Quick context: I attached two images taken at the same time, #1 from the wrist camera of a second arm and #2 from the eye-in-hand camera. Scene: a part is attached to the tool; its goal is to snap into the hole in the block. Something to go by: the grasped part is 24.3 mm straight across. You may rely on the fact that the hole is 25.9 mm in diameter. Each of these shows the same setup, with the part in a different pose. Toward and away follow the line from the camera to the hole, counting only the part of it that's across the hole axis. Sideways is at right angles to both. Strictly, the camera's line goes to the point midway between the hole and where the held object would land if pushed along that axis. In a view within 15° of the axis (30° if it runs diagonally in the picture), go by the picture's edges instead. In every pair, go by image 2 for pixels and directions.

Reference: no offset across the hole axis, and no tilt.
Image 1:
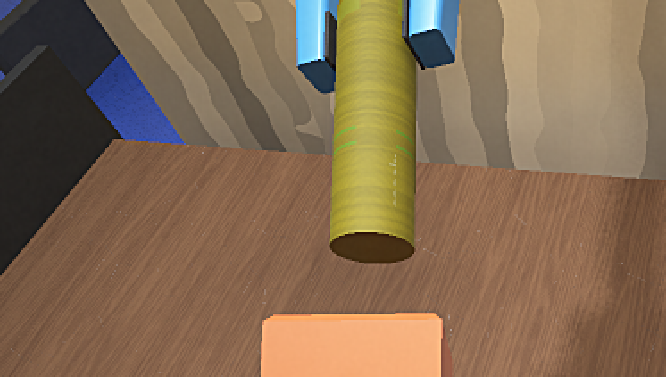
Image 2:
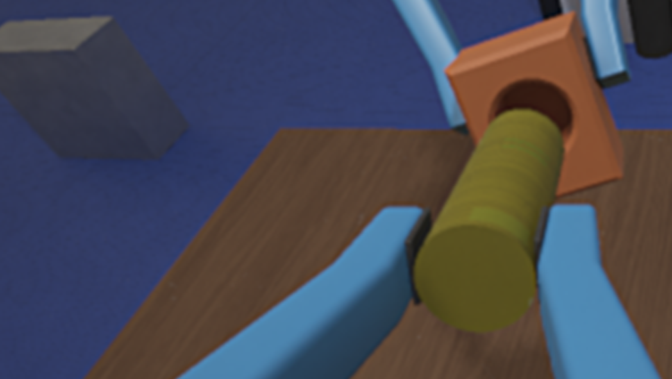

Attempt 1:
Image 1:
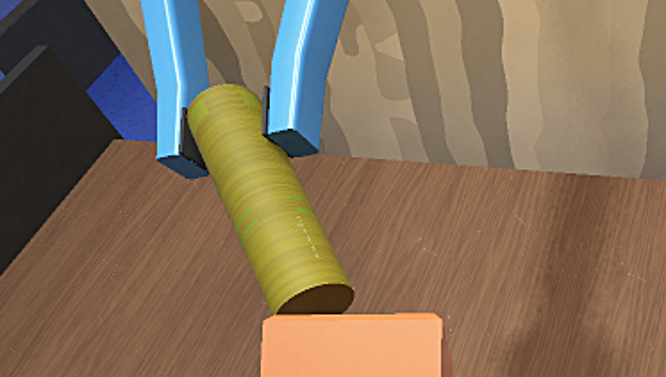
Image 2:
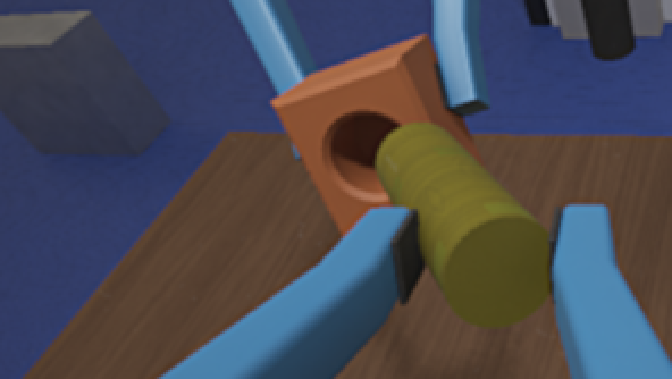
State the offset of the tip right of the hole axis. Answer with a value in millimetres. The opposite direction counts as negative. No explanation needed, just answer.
17.4
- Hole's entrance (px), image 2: [370, 157]

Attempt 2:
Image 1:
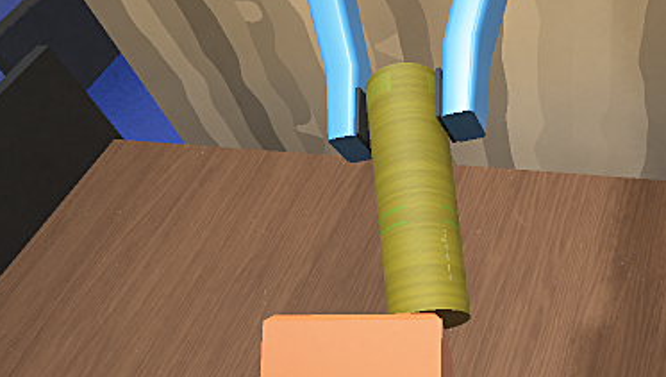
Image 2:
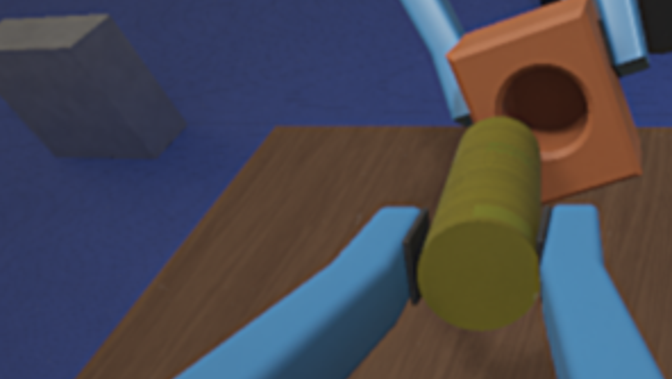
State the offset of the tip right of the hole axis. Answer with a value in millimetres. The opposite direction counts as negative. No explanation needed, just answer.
-7.4
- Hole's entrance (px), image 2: [544, 112]
